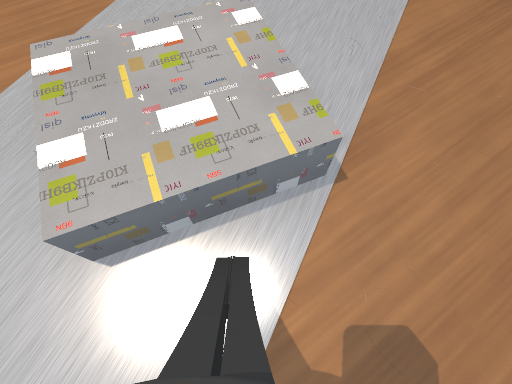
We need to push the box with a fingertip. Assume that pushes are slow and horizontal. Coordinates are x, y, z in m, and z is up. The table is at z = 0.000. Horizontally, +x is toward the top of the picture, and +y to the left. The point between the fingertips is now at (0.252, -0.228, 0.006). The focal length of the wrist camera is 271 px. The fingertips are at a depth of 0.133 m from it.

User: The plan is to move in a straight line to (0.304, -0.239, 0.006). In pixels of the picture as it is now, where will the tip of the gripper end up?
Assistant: (256, 171)

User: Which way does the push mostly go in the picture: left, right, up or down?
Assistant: up

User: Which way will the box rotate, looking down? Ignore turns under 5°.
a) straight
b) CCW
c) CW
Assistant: b

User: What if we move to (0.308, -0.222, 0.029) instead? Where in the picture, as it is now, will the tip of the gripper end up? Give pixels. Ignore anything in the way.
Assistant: (223, 142)

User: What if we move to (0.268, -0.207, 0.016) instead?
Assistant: (191, 225)
